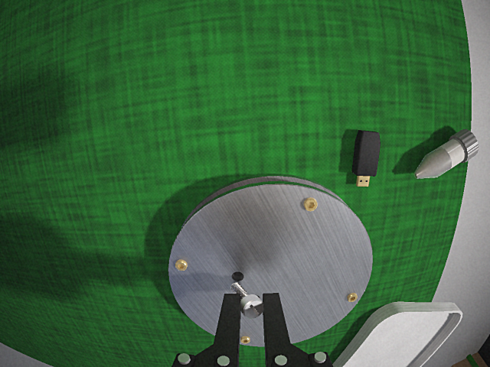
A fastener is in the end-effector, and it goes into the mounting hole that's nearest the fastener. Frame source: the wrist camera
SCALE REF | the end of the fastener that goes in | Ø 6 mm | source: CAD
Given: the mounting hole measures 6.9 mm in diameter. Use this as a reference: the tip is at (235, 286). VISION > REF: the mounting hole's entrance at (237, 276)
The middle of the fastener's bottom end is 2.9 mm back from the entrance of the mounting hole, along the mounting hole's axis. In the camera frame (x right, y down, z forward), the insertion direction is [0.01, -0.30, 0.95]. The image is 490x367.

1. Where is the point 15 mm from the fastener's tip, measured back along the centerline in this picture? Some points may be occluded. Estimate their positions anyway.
(245, 299)
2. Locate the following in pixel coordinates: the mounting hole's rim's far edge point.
(237, 281)
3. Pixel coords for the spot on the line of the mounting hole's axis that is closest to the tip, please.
(237, 279)
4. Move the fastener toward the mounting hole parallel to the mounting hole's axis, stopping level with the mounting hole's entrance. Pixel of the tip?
(235, 283)
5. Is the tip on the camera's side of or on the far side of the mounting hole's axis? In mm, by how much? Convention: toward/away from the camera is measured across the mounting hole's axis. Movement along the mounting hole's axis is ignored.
5.4 mm to the far side
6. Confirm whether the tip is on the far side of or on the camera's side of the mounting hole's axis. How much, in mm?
5.4 mm to the far side
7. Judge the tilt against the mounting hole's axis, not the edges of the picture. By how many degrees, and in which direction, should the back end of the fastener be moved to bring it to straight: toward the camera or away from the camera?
14°, away from the camera
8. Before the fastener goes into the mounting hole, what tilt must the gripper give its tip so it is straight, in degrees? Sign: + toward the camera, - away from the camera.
+14°
